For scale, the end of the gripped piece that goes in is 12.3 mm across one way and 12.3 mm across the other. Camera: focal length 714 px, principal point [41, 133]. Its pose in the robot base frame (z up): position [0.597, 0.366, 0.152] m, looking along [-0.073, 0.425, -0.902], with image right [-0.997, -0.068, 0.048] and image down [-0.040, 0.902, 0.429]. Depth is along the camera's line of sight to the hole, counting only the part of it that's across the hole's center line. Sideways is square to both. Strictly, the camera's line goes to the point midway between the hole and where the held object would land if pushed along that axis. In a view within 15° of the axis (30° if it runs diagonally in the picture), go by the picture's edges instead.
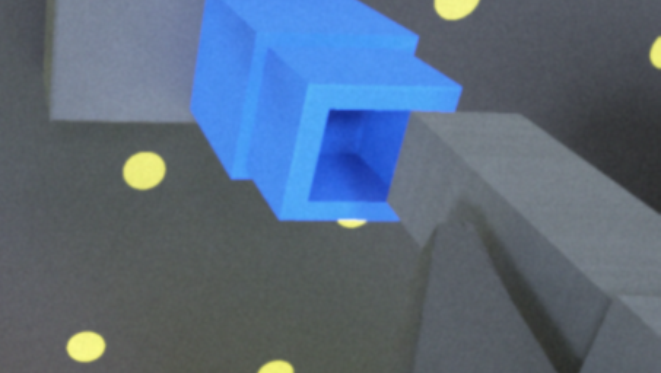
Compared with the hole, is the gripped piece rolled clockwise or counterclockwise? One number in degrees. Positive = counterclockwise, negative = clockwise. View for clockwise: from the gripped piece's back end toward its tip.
1.0
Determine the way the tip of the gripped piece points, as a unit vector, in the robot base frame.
[-0.09, -0.01, -1.00]
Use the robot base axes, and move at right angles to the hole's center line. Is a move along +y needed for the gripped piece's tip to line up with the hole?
yes
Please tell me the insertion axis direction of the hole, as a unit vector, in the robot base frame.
[0.00, 0.00, -1.00]
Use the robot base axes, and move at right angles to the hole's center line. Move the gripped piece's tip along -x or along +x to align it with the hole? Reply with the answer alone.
+x
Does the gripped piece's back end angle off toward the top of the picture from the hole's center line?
no
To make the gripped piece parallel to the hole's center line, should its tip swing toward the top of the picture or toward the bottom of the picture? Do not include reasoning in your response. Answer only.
down
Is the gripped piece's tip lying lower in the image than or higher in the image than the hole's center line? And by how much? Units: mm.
higher, 6 mm
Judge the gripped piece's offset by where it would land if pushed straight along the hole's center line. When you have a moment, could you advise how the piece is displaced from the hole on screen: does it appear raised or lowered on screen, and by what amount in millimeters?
Raised, 6 mm
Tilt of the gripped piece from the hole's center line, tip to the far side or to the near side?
far side
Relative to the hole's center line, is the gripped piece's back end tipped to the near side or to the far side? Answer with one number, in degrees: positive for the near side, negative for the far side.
4.0
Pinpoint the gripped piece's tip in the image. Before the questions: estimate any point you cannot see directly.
[451, 159]
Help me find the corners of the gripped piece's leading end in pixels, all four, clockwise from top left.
[411, 110], [520, 114], [488, 206], [386, 202]
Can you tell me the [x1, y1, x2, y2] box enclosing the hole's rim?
[307, 108, 432, 202]
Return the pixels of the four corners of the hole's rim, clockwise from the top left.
[329, 108], [432, 110], [405, 202], [307, 201]
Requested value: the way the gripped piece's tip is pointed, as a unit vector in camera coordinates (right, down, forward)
[0.04, -0.43, 0.90]
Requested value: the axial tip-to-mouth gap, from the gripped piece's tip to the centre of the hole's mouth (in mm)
11 mm
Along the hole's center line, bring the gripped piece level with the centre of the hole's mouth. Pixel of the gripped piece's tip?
[403, 121]
